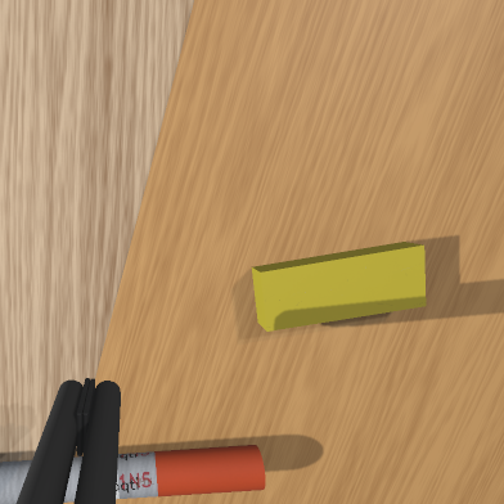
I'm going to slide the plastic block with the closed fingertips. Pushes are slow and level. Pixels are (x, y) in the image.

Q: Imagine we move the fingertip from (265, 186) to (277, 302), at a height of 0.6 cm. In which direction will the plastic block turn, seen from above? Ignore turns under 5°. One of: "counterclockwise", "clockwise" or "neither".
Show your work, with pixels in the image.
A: In the image, it goes mostly down.
The center of mass is at (336, 286).
The push's line passes left of the center of mass.
Pushing down, left of the center of mass, turns it counterclockwise.
Answer: counterclockwise
